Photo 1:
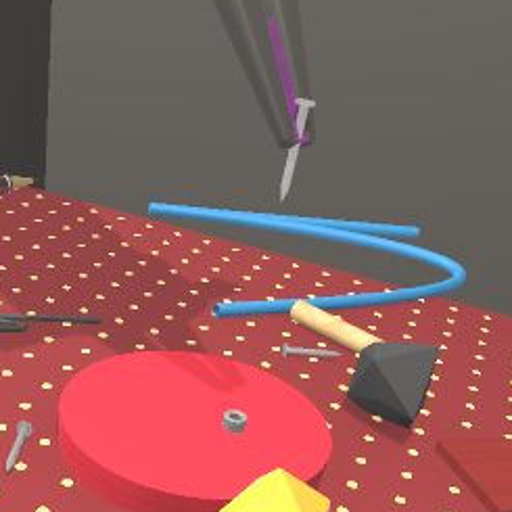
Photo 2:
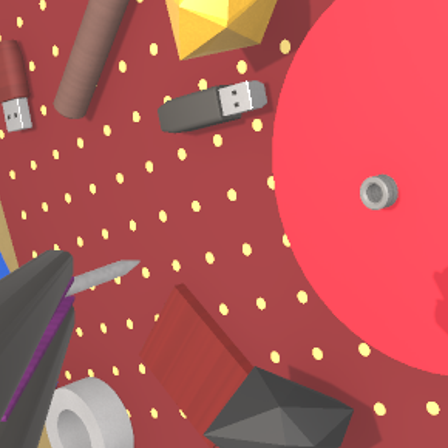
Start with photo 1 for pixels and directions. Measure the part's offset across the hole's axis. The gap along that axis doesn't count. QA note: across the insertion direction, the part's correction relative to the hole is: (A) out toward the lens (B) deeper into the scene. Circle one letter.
A
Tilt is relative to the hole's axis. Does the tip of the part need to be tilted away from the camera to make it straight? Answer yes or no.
yes
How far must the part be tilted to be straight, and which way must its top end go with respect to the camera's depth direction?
3 degrees, top end toward the camera
